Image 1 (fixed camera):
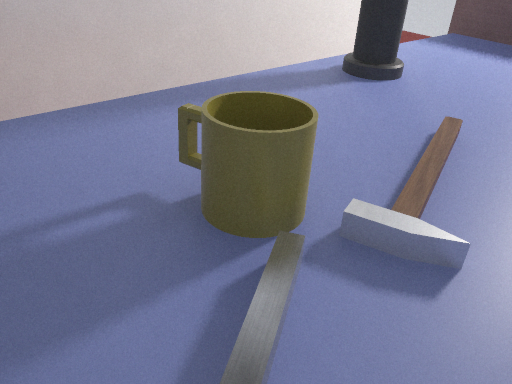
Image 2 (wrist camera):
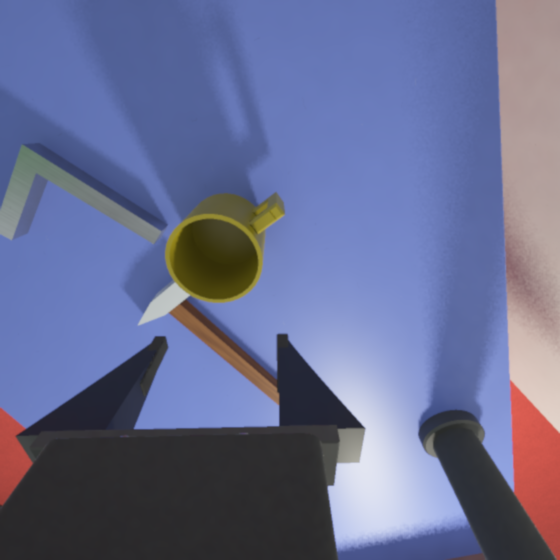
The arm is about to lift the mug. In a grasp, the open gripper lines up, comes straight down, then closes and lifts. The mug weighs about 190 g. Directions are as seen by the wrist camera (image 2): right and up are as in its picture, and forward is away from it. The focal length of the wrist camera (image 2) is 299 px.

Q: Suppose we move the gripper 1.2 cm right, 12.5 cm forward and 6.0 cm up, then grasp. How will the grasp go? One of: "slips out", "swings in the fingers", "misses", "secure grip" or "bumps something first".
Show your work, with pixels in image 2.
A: Open fingertips: (232, 247) and (291, 246)
Their height above the table: 4.4 cm
Way in: clear.
The fingers overlap it by 3.3 cm from their tips.
Width at the pads: 0.3 cm
Once gripped, the pads press on it head-on.
Weight: about 190 g
Center of mass: (227, 238), 3.2 cm horizontally from the middle of where it's gripped
The pads can hold that.
Answer: secure grip

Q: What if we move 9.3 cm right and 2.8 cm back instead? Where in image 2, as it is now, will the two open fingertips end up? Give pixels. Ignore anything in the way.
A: (378, 356) and (512, 353)

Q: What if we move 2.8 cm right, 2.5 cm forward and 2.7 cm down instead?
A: (232, 379) and (325, 377)
